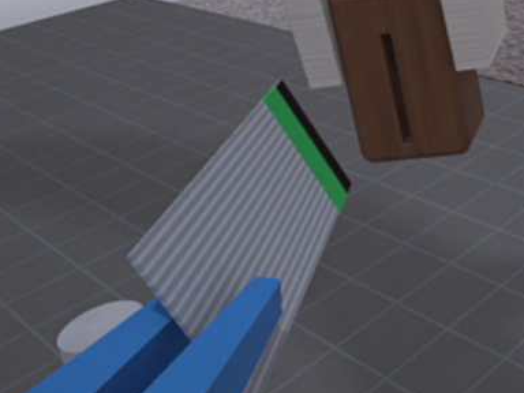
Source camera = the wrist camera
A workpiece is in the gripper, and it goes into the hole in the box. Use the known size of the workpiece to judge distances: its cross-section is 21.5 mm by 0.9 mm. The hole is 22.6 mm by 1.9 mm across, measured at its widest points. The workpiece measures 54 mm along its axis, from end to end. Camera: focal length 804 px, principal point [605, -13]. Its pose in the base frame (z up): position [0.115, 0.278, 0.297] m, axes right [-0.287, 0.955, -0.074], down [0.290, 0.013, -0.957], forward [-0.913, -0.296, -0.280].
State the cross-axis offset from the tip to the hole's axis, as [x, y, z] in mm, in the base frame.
[-1.7, 7.2, -0.9]
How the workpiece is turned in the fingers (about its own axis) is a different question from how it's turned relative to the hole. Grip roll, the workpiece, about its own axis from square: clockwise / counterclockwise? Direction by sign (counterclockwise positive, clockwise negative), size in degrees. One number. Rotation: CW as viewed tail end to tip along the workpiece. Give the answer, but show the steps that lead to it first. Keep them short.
Across its tip, its midline runs from [279, 80] to [349, 184]
Square in the fingers, that would run from [315, 72] to [315, 192]
So it's rolled about 32° counterclockwise
Answer: 32
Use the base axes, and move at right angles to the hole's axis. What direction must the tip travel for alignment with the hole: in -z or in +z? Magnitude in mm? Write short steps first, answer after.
Move right ≈ 7.5 mm, along [-0.24, 0.97, -0.07]
Move down in the image ≈ 0.4 mm, along [0.04, -0.06, -1.00]
z: 7.5 × -0.07 + 0.4 × -1.0 = -0.9 mm
Answer: -z, 0.9 mm
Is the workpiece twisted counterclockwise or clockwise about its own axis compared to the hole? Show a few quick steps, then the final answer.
Across its tip, its midline runs from [279, 80] to [349, 184]
Matched to the hole, that would run from [301, 73] to [328, 191]
So it's rolled about 20° counterclockwise
Answer: Counterclockwise
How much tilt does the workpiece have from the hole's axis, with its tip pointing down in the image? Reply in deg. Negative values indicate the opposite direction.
3
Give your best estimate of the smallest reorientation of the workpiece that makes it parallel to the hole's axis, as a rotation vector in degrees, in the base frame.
[0, 2, -10]
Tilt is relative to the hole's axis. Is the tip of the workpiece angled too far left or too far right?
Too far left
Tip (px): [315, 133]
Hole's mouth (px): [396, 90]
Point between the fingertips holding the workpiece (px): [241, 286]
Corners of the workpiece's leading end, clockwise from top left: [277, 81], [282, 79], [351, 183], [347, 185]
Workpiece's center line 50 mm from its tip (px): [206, 313]
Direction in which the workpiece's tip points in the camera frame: [-0.12, -0.21, 0.97]
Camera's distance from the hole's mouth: 16.0 cm
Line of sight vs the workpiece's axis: 25°
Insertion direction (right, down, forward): [0.05, -0.26, 0.96]
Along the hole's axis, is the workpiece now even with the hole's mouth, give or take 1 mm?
No
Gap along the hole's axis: 20.2 mm
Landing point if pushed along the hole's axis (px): [357, 87]
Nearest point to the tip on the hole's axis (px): [359, 136]
